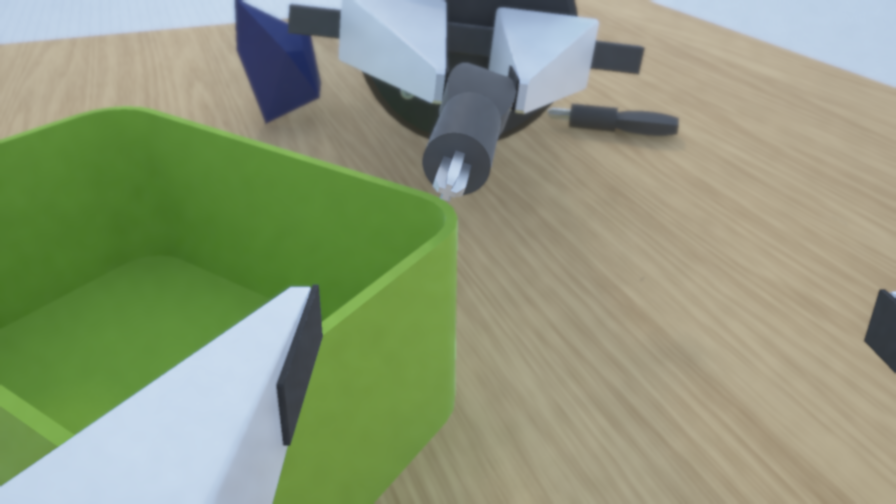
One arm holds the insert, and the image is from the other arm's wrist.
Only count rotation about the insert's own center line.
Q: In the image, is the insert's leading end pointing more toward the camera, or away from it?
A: Toward
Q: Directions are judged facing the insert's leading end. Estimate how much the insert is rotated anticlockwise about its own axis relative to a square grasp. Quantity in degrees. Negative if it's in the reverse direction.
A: -10
